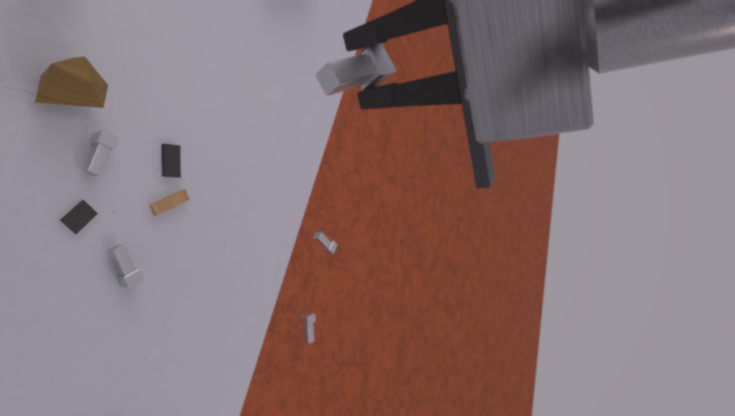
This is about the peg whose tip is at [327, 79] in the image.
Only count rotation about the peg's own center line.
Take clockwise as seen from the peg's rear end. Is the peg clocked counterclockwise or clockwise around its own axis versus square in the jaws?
Clockwise

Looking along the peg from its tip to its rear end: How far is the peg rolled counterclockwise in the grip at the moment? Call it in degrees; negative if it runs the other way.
21
